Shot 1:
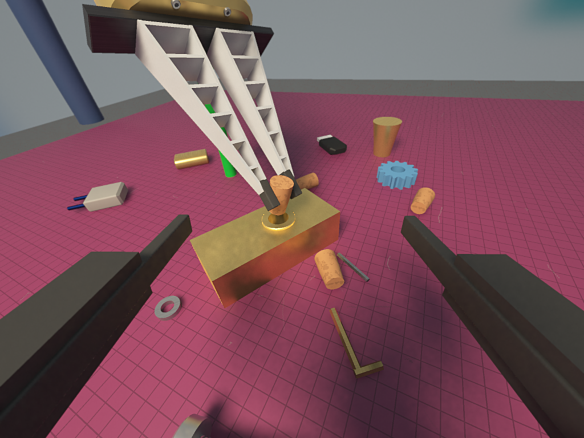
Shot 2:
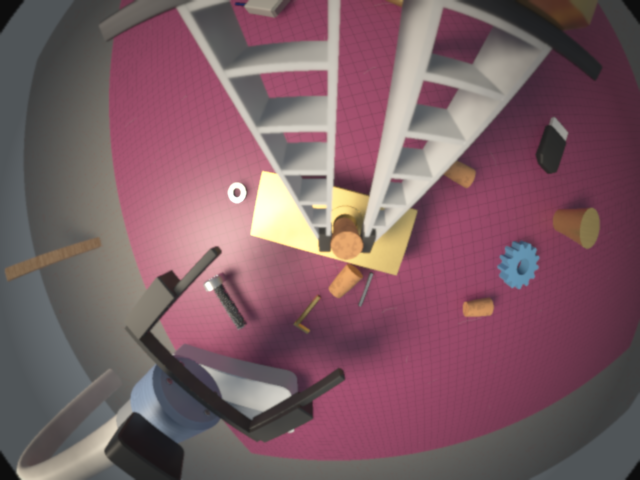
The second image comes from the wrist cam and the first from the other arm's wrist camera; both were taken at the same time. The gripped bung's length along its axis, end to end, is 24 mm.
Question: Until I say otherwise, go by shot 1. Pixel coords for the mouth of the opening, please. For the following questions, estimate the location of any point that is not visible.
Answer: [278, 217]
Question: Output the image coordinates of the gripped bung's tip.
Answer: [276, 209]
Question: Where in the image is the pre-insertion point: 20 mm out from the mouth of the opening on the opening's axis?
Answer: [275, 195]
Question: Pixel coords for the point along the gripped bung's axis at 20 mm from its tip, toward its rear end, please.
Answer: [281, 187]
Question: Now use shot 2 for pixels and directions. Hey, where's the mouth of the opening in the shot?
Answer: [345, 226]
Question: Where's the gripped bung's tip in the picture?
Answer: [344, 227]
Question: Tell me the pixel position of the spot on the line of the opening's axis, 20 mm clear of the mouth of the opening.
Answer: [342, 232]
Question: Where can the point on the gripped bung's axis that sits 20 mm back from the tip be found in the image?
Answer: [346, 242]
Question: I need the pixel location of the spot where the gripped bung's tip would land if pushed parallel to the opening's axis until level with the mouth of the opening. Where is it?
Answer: [345, 225]
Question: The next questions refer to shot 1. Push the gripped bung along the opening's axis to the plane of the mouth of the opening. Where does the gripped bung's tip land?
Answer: [278, 217]
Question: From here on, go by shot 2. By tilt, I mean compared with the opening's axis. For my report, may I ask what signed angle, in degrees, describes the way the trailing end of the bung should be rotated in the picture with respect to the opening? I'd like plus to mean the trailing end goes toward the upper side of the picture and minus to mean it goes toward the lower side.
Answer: +13°
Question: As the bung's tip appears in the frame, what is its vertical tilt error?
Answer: Tip tilted up
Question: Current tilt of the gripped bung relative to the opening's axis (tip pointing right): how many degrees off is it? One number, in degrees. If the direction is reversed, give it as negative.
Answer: -7
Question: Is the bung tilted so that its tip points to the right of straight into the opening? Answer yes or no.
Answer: no
